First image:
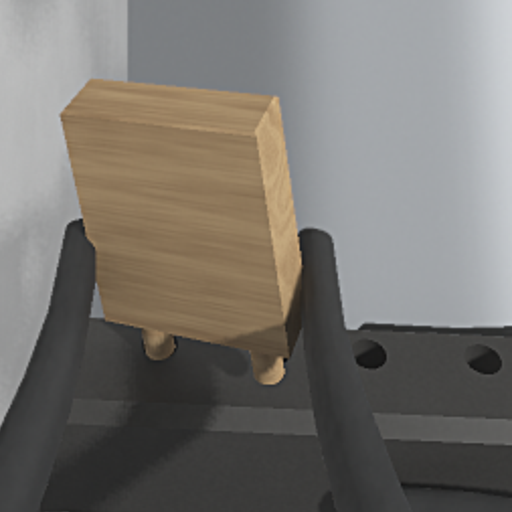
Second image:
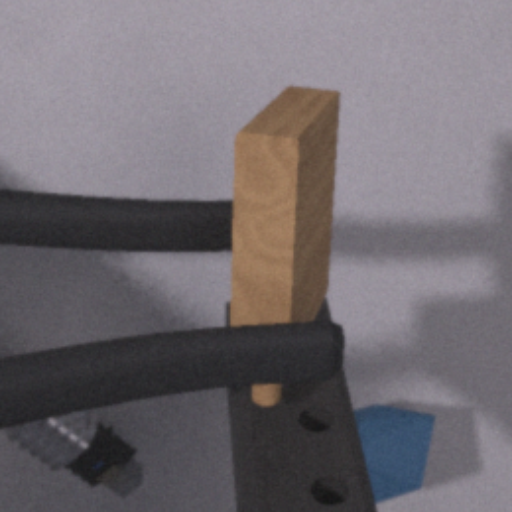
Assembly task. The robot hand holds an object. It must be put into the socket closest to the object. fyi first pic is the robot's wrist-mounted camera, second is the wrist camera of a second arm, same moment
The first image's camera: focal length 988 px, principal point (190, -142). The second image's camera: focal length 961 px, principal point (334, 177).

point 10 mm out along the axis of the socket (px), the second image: (311, 335)
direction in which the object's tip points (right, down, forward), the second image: [-0.06, 0.94, 0.33]
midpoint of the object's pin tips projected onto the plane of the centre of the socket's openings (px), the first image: (213, 373)

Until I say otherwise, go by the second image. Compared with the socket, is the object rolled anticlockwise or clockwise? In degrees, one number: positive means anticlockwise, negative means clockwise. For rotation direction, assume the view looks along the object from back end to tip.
-21

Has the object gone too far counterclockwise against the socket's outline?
No
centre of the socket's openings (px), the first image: (216, 346)

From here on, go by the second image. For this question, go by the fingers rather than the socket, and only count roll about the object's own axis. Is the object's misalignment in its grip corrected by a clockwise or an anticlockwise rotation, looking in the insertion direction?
Anticlockwise

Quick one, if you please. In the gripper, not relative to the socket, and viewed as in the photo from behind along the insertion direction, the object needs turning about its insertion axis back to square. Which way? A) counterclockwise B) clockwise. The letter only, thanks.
A
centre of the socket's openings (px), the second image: (309, 381)
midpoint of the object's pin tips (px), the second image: (280, 372)
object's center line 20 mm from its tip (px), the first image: (194, 255)
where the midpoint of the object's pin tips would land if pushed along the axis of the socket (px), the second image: (280, 381)

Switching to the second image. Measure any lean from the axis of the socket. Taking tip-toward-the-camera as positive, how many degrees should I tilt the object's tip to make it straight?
-10 degrees
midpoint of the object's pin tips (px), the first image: (213, 363)

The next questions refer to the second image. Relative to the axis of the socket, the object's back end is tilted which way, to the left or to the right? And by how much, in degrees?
1° right

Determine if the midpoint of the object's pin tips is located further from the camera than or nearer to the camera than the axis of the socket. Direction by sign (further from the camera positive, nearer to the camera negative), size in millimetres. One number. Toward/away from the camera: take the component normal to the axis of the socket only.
-0.2
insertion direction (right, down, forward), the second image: [-0.05, 0.87, 0.50]
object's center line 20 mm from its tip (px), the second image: (285, 264)
